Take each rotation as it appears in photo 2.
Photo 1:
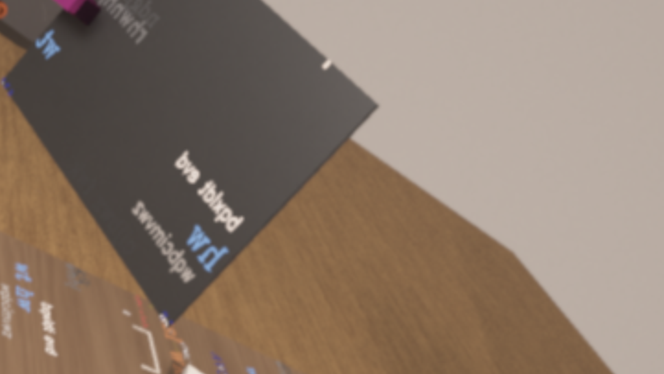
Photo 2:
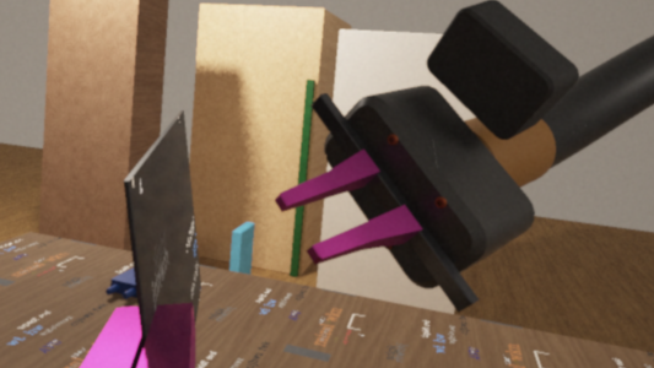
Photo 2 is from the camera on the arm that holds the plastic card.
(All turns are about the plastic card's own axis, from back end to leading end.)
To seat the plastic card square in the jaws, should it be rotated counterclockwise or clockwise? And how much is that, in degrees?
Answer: 0 degrees
